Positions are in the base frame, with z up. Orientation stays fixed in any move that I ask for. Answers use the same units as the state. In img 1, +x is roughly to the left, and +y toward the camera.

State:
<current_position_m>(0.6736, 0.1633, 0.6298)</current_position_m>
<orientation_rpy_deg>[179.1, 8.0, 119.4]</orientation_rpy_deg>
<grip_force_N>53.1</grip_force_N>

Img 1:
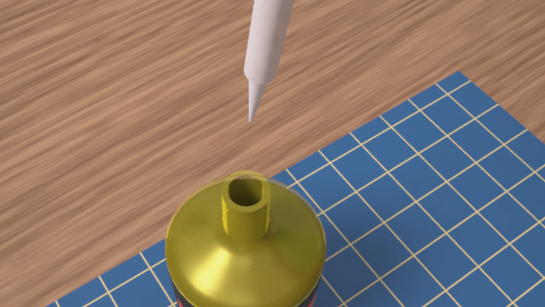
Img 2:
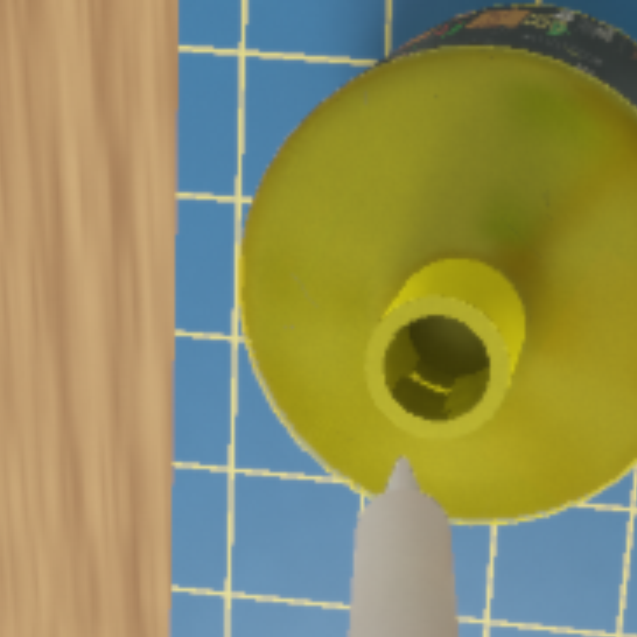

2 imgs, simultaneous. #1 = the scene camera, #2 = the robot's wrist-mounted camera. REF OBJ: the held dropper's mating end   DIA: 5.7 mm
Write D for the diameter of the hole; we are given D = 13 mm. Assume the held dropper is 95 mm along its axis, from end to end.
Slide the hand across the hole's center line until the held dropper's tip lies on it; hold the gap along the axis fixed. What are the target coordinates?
(0.6747, 0.1622, 0.6298)
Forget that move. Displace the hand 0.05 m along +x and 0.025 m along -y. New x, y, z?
(0.7236, 0.1383, 0.6298)
